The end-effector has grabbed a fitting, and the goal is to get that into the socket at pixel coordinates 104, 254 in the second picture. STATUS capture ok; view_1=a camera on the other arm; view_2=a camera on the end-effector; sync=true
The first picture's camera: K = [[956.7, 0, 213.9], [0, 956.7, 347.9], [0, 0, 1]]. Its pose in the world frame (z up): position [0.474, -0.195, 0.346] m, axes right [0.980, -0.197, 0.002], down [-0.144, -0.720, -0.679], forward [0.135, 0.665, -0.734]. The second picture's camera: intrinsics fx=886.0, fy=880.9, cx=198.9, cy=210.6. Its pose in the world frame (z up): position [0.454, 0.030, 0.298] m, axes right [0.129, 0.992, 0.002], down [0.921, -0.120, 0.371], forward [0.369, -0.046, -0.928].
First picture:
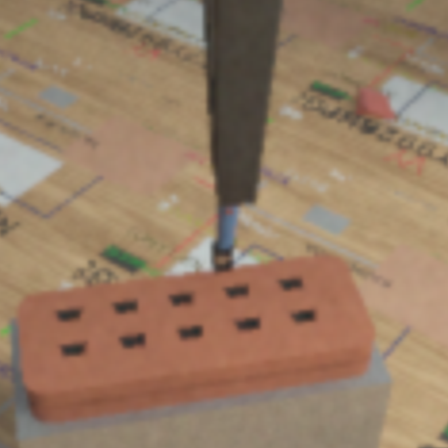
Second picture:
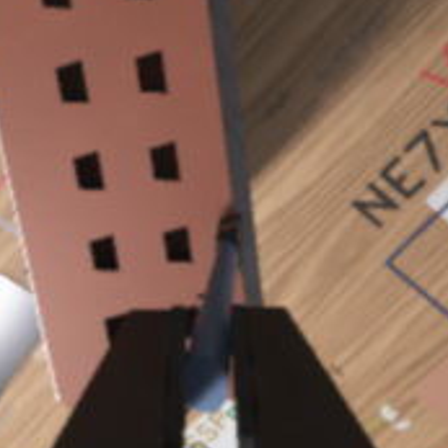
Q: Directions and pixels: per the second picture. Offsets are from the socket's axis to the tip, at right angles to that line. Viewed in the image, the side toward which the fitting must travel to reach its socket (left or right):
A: Left

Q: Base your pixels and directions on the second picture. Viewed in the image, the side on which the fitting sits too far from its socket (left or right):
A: Right

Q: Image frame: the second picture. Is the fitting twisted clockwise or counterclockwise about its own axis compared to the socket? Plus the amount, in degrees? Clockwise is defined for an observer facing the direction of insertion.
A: clockwise, 2 degrees

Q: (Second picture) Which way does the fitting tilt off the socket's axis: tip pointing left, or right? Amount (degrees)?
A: right, 6 degrees

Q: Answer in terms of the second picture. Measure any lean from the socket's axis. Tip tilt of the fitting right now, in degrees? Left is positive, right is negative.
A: -6°

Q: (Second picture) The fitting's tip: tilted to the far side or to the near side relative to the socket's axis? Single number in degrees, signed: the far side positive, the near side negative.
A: -3

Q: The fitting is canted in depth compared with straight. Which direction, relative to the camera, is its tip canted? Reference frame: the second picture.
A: Toward the camera

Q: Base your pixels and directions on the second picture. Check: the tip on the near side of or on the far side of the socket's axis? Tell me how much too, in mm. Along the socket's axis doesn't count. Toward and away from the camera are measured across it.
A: near side, 8.0 mm

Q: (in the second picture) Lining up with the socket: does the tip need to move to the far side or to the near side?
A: far side
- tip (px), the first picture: [222, 267]
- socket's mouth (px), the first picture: [247, 324]
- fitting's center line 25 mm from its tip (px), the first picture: [227, 212]
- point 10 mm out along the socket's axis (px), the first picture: [248, 301]
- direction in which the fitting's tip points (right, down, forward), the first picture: [-0.05, 0.59, 0.80]
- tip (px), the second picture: [232, 228]
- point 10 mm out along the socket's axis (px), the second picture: [98, 276]
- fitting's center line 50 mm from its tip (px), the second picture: [206, 373]
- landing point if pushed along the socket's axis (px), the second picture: [231, 227]
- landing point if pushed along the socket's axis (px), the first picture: [222, 268]

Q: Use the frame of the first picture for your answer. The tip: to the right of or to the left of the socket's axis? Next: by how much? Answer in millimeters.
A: left, 8.4 mm

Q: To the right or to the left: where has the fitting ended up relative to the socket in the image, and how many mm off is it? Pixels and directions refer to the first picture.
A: To the left, 8.4 mm
